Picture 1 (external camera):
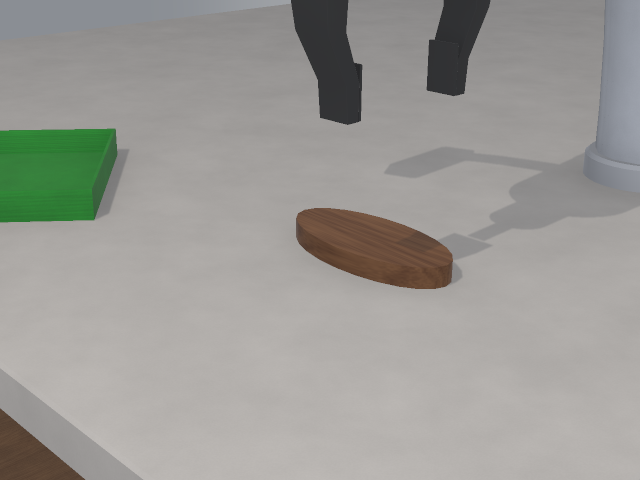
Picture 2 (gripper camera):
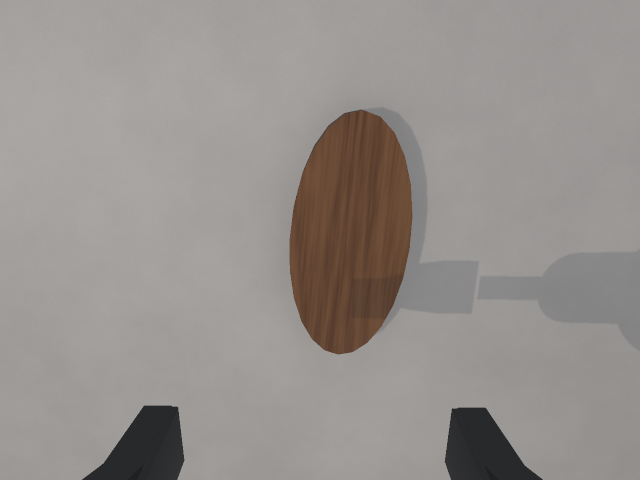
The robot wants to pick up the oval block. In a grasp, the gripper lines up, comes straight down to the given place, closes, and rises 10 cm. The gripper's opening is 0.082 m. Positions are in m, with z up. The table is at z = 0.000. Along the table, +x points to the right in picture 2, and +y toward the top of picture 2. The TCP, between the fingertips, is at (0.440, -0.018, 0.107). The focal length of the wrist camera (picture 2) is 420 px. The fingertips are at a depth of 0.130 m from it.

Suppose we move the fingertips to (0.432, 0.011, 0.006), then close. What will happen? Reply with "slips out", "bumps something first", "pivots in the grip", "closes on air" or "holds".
bumps something first

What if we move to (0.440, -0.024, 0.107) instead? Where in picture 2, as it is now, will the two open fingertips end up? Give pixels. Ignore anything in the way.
(183, 448) and (446, 449)

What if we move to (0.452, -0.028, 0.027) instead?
(257, 326) and (423, 327)

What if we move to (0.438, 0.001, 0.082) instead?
(191, 335) and (425, 337)

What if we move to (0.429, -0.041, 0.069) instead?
(187, 409) and (388, 411)

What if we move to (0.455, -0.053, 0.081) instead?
(248, 456) and (457, 457)

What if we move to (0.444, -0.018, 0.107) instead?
(193, 433) and (459, 434)

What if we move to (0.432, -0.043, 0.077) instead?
(190, 426) and (398, 427)
